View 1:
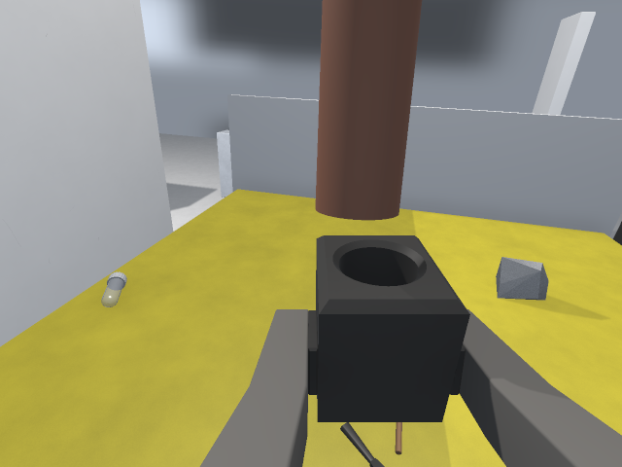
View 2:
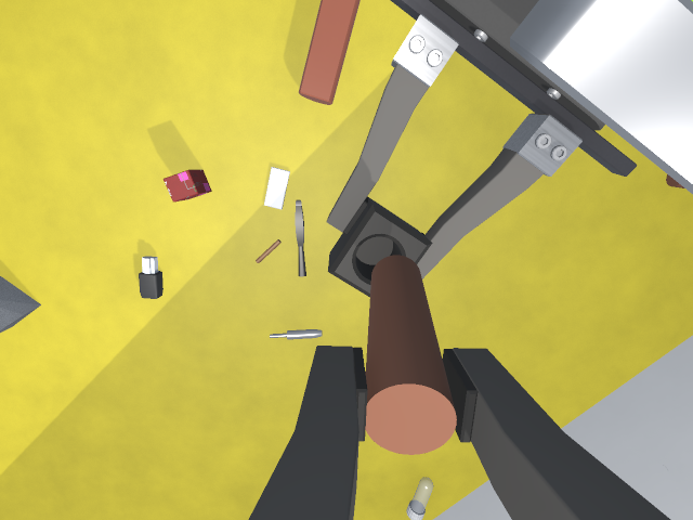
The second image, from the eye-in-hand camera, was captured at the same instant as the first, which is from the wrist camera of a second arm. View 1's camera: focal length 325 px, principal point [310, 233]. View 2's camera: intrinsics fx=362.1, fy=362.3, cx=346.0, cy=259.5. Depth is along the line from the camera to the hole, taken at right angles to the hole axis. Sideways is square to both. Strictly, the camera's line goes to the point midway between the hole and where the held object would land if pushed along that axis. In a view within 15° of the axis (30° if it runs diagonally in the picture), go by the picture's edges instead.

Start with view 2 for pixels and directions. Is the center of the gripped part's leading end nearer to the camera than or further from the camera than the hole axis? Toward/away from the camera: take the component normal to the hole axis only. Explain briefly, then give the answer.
View 2: tip at [396, 278], hole at [379, 260]
View 1: tip at [356, 210], hole at [378, 260]
Let g be the gap along the axis, d the offset away from view 2's camera, and s the offset to the right in view 2
s ≈ 3.3 mm
In view 2 it looks 8.7 mm out along the axis: 0.29 g + 0.96 d - 0.04 s = 8.7
In view 1 it looks 10.8 mm out along the axis: 0.87 g + 0.16 d - 0.46 s = 10.8
Solving: g = 13.2 mm, d = 5.2 mm
So: Further

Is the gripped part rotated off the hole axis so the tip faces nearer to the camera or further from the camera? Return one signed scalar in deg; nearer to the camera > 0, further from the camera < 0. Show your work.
Tip at [396, 278]
50 mm back along its center line: [403, 359]
If it were straight, that would be at [426, 340]
The difference has a component of 10.0 px further from the camera
At about 3.51 px/mm, that's 10.0 / 3.51 = 2.8 mm
Its back end leans asin(2.8 / 50) = 3° that way, so its tip points nearer to the camera
So: 3
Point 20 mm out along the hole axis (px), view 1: [386, 181]
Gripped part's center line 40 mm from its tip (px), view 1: [370, 9]
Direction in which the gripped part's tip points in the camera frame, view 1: [-0.03, 0.96, 0.28]
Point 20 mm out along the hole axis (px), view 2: [385, 275]
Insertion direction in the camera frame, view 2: [-0.02, -0.26, 0.96]
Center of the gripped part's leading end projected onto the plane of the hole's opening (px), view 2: [391, 268]
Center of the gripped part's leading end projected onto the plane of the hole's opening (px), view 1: [353, 259]

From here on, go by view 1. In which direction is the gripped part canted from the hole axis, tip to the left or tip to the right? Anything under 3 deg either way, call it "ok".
ok
